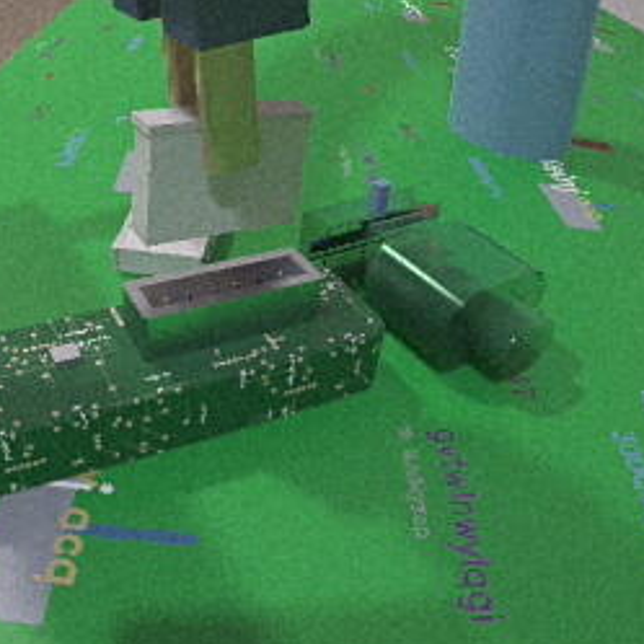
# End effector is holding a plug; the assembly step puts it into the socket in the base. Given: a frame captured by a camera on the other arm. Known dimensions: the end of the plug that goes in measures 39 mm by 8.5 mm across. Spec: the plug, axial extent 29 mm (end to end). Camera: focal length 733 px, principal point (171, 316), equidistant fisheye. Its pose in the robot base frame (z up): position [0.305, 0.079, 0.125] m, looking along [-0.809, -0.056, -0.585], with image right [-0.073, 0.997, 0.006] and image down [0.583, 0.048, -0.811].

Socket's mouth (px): (225, 279)
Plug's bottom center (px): (215, 225)
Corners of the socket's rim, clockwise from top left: (138, 287), (288, 254), (307, 273), (152, 308)
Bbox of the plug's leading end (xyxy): [131, 206, 294, 247]
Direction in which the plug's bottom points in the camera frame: [-0.06, 0.82, 0.58]
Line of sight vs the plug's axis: 62.2°
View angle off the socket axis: 57.2°
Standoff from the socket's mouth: 11 mm
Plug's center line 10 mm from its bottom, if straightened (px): (217, 187)
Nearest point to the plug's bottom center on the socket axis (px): (227, 239)
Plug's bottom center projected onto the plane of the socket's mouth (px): (213, 265)
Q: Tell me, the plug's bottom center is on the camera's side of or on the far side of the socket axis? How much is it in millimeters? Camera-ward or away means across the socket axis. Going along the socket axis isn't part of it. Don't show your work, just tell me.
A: Far side, 6 mm
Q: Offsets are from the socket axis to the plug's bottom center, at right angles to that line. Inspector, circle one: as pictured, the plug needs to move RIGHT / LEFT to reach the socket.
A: Right
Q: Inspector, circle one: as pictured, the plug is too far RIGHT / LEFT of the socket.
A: Left
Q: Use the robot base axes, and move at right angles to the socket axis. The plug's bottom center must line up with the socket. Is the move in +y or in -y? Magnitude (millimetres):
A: +y, 3 mm
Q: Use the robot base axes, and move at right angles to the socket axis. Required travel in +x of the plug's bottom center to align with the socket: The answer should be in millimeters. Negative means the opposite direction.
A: 6
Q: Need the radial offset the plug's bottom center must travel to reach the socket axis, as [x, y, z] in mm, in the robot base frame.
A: [6.2, 2.8, 0.0]
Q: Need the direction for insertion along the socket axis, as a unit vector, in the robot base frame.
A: [0.00, 0.00, -1.00]
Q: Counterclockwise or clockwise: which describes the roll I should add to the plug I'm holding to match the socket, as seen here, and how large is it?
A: Clockwise, 2.6°.
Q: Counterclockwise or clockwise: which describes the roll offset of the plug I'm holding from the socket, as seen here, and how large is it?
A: Counterclockwise, 2.6°.
